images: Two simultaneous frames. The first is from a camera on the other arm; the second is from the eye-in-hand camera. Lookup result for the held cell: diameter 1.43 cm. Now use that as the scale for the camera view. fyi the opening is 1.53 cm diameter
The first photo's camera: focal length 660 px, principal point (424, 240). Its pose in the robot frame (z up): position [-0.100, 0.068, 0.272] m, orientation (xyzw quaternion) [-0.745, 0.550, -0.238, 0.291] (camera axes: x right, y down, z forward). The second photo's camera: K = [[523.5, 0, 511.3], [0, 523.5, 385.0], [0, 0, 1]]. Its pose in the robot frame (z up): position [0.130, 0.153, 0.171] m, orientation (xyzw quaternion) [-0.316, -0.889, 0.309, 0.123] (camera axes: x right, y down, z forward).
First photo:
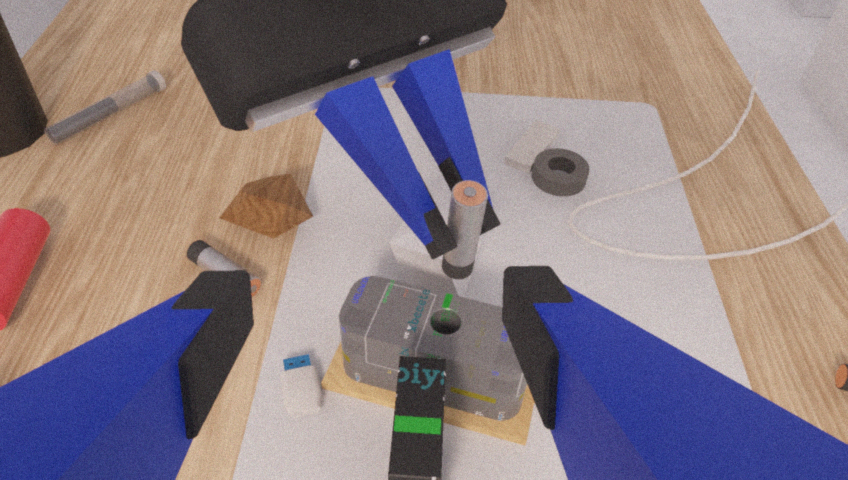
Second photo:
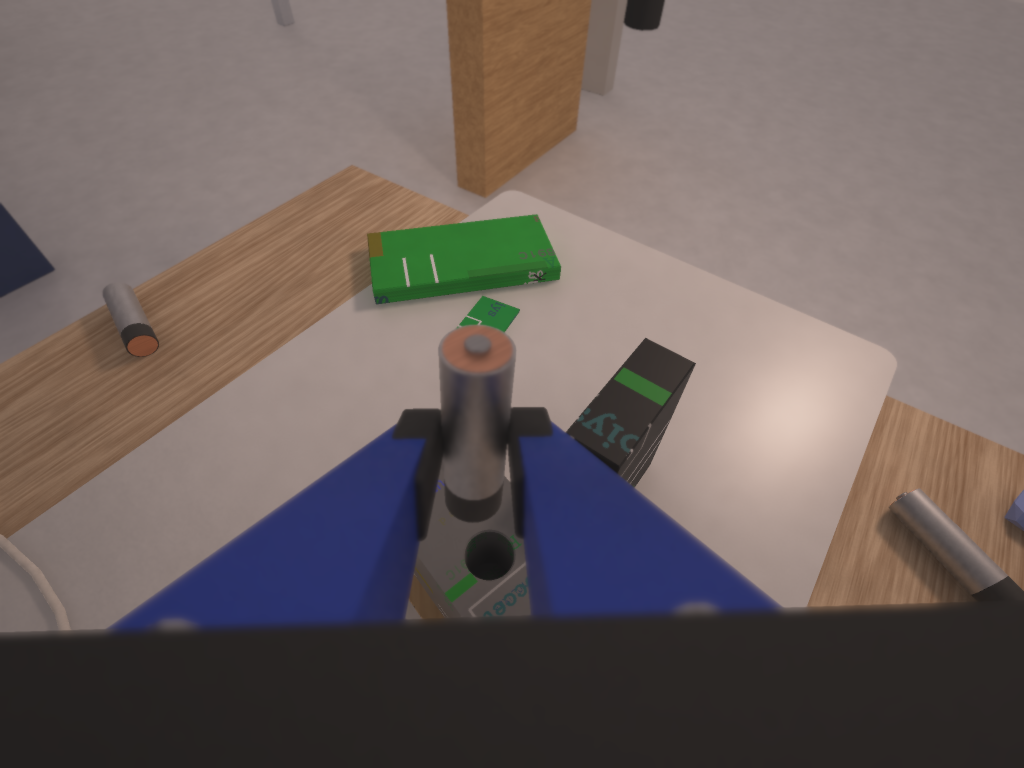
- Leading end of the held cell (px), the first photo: (457, 267)
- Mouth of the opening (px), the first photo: (445, 321)
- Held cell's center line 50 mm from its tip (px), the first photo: (469, 193)
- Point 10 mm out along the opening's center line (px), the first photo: (447, 308)
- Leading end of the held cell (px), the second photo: (473, 498)
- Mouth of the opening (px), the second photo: (489, 554)
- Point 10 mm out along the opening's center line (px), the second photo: (488, 541)
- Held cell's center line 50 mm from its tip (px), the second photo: (477, 347)
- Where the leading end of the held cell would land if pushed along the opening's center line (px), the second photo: (477, 554)
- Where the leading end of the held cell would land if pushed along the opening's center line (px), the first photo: (451, 318)
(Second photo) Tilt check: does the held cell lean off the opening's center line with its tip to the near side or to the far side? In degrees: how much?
Near side, 6°
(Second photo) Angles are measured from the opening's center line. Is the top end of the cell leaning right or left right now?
Right
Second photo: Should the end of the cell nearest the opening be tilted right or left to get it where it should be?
right
